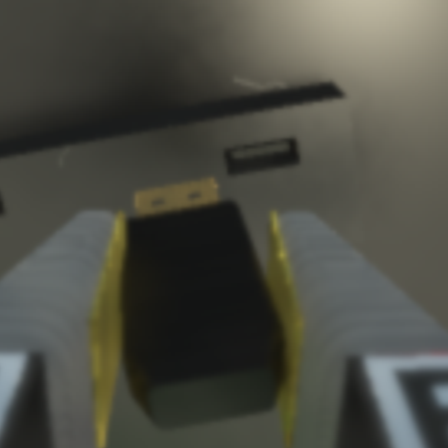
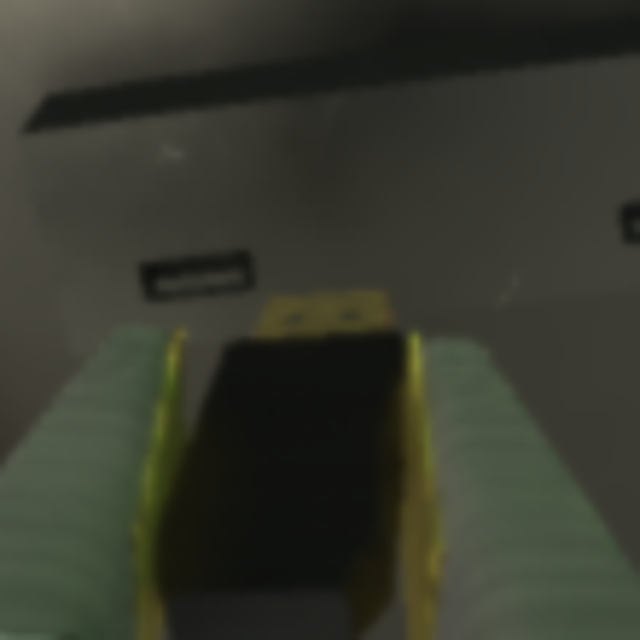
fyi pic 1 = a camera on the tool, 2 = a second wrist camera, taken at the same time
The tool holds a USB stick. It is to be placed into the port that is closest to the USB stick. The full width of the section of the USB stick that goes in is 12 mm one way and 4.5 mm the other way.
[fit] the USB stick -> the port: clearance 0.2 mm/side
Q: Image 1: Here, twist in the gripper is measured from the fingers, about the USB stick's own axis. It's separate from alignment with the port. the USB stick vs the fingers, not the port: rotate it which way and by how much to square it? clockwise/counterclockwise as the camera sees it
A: clockwise, 9°
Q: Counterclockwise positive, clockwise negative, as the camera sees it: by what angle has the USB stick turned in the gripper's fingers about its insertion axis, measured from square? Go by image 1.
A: 9°
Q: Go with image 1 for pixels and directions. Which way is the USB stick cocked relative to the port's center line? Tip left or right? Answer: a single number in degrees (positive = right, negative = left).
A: -5
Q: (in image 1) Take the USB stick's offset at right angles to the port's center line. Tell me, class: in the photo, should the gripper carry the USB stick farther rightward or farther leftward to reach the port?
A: It should carry it farther rightward.
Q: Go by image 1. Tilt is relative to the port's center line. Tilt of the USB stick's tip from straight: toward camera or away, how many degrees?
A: Toward, 4°
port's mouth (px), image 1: (262,156)
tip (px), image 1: (176,198)
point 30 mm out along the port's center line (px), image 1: (283,222)
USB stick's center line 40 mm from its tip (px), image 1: (203,345)
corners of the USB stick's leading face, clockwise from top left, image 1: (134,191), (212,177), (217,204), (140,218)
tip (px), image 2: (330,314)
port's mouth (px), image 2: (196,277)
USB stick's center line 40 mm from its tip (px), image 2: (277,545)
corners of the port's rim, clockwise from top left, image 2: (136,263), (250,249), (257,290), (144,304)
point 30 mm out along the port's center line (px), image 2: (163,426)
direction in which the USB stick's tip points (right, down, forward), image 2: [0.12, -0.35, 0.93]
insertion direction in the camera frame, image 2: [0.03, -0.40, 0.92]
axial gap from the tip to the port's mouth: 12.8 mm
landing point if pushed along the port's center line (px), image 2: (330,259)
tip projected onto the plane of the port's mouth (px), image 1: (177,172)
